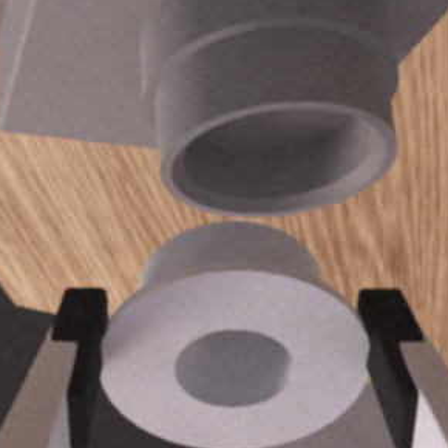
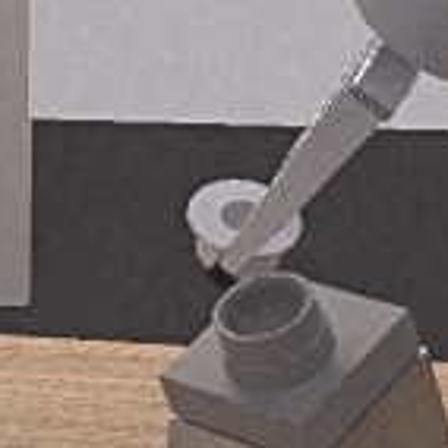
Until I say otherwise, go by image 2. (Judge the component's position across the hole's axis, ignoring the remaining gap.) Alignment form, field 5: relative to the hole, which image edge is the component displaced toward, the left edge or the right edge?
Left edge
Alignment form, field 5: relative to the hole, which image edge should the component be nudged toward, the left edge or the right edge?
Right edge
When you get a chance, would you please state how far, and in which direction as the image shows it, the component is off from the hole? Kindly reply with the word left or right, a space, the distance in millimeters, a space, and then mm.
left 2.1 mm
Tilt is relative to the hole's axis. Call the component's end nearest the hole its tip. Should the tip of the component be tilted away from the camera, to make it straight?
No
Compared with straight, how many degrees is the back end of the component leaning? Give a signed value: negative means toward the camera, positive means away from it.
-11°
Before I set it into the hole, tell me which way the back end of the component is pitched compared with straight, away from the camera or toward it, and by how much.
Toward the camera by 11°
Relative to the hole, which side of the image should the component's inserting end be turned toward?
Right
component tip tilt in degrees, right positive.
-23
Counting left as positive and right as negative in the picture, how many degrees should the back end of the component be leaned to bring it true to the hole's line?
23°
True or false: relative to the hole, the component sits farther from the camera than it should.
True
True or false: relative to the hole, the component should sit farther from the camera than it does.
False
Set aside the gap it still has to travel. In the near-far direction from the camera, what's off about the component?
It's too far from the camera.
